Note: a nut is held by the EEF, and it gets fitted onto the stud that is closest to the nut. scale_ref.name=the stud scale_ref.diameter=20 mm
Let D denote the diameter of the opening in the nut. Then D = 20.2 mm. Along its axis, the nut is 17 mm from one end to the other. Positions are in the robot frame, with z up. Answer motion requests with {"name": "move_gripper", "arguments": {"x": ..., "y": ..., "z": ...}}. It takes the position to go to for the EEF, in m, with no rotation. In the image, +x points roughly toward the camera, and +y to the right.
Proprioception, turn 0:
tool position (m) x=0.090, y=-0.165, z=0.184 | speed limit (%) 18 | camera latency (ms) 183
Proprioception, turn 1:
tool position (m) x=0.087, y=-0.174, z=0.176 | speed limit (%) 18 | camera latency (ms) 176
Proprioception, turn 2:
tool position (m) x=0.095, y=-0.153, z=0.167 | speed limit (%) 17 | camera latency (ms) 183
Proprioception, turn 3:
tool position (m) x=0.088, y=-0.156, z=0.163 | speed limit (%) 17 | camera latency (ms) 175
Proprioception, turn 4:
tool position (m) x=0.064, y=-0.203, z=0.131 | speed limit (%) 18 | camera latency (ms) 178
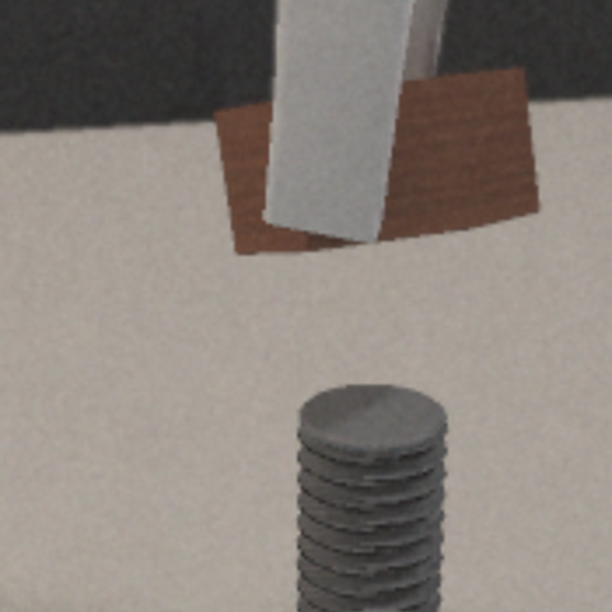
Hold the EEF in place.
{"name": "move_gripper", "arguments": {"x": 0.064, "y": -0.203, "z": 0.131}}
